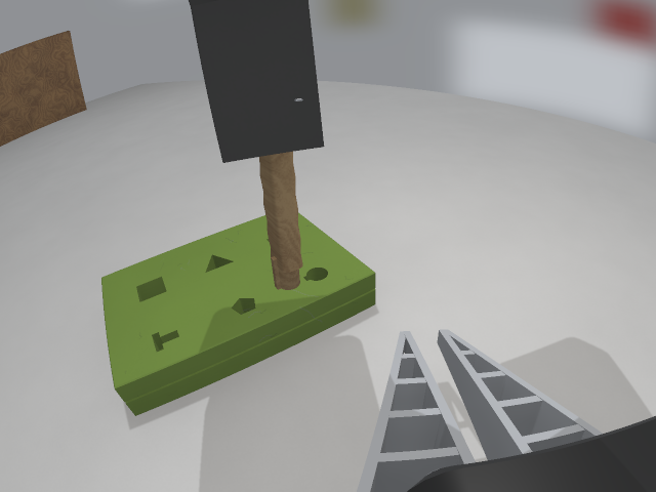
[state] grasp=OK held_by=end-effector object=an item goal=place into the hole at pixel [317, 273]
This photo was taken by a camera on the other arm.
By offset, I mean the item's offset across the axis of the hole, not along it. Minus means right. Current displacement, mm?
10.3 mm
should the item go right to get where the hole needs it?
yes
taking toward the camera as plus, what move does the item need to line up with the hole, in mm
-16.1 mm
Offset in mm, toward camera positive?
16.1 mm
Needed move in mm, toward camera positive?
-16.1 mm
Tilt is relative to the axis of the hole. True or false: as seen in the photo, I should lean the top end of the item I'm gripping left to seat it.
True
